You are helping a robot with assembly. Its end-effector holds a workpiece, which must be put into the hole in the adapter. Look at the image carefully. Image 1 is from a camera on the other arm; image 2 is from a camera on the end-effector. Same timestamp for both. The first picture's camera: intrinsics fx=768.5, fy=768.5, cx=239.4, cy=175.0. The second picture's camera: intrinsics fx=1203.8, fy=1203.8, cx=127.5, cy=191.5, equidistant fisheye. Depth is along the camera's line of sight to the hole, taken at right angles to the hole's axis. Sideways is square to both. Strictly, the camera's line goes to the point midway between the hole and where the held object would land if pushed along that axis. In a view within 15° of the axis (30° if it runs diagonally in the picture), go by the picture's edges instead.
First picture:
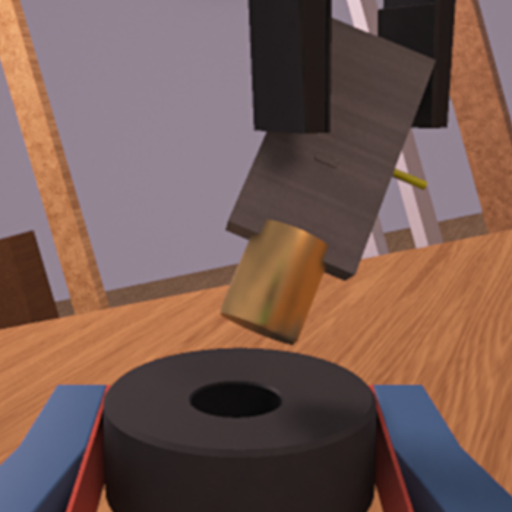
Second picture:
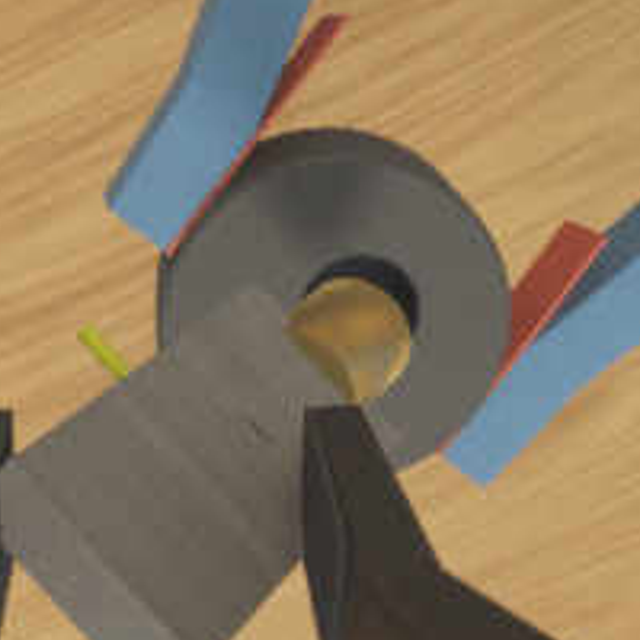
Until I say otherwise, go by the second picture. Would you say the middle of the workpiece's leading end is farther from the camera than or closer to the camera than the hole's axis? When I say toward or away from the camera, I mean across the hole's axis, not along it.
Closer
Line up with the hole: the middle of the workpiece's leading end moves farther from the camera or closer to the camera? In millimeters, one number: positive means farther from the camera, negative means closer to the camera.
4
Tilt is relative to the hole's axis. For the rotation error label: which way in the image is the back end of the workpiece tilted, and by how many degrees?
Left, 30°
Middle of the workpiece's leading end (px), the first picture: (256, 329)
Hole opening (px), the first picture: (236, 398)
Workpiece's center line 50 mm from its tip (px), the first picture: (352, 92)
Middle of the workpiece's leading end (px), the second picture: (357, 332)
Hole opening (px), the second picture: (359, 314)
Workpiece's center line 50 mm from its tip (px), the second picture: (148, 526)
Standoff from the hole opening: 13 mm
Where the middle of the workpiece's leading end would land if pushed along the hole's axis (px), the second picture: (342, 296)
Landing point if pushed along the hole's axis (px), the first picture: (256, 399)
